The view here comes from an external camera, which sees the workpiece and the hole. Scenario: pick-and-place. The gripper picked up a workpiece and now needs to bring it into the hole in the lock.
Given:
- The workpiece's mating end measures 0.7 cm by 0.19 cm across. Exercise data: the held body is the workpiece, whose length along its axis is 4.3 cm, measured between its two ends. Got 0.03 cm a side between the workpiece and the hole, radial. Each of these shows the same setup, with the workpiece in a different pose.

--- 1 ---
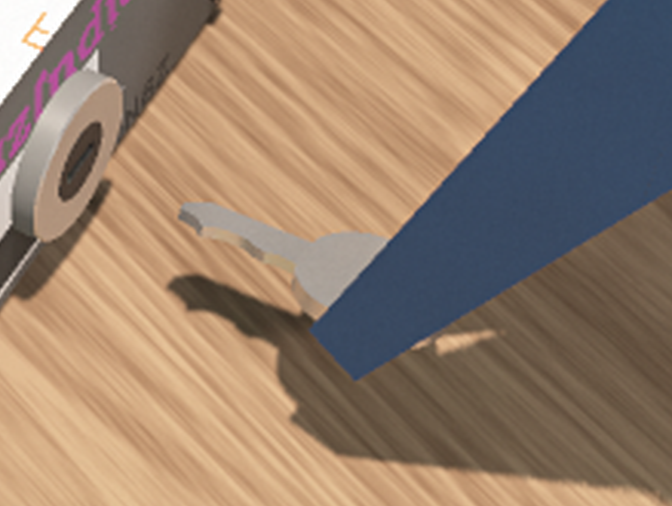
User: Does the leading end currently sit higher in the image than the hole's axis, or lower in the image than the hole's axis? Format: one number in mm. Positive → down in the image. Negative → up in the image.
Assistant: +0.4

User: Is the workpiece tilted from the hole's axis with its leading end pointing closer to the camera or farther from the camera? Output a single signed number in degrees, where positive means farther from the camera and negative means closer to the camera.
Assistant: -1

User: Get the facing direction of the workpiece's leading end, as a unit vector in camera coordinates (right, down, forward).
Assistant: [-0.88, -0.34, 0.33]

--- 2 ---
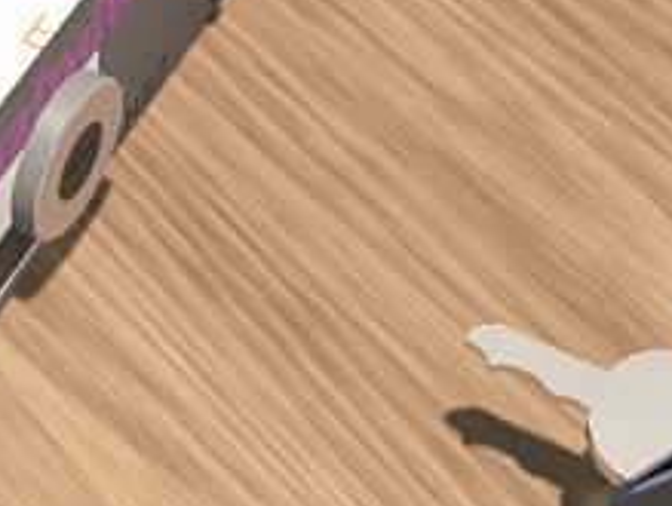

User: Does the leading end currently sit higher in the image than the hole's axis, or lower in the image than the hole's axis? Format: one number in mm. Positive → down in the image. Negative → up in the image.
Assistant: 0.0

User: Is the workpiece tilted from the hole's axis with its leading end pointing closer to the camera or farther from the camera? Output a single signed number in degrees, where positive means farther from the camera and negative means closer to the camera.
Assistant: 0

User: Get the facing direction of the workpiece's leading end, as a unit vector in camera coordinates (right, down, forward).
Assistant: [-0.87, -0.37, 0.34]

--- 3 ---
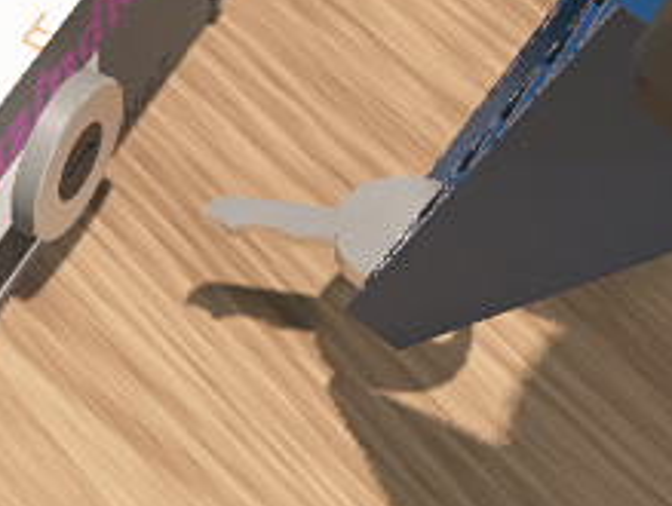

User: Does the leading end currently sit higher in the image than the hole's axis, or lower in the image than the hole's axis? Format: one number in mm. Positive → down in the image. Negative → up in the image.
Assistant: -0.4

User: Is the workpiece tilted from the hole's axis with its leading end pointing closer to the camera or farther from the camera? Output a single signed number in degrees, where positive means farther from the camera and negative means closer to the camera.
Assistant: -10

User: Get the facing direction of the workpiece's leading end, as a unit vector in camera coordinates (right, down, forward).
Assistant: [-0.98, -0.11, 0.14]
